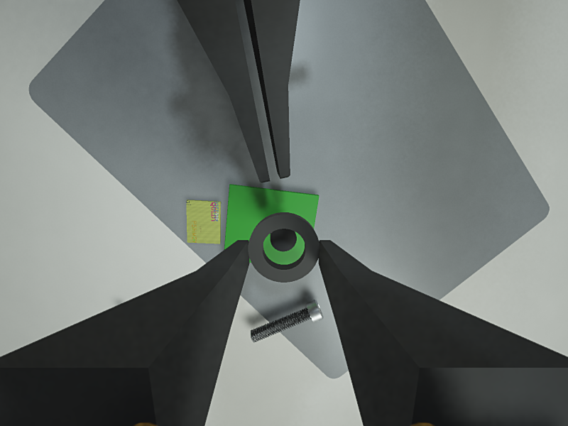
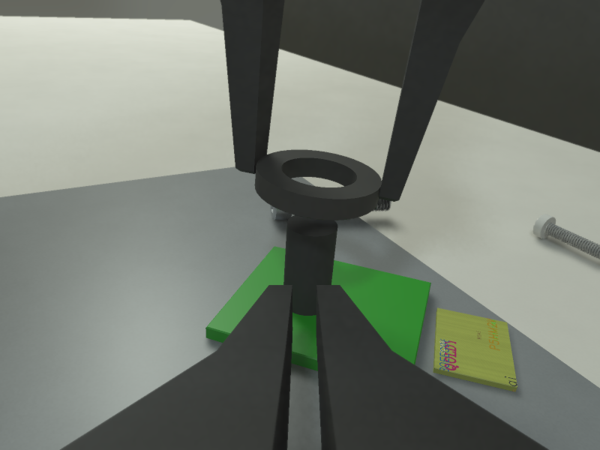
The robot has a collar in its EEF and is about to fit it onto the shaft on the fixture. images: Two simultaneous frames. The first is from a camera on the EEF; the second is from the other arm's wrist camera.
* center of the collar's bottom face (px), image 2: x=316, y=191
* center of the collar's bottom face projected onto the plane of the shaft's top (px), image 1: x=282, y=239

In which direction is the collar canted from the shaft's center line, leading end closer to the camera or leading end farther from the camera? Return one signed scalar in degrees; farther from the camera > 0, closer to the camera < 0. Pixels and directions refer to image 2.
1
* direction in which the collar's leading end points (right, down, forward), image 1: [0.00, -0.20, 0.98]
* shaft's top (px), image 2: x=312, y=224
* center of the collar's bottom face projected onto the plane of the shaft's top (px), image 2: x=313, y=224
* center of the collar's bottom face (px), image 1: x=283, y=245
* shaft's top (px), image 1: x=283, y=238
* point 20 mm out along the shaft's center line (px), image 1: x=285, y=251
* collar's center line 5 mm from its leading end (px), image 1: x=283, y=248
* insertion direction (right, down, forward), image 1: [-0.06, -0.20, 0.98]
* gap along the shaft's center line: 11 mm
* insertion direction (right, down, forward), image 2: [-0.07, 0.89, 0.46]

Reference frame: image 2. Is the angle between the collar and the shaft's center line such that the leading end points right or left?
left

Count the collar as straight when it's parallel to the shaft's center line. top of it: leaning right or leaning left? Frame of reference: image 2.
right
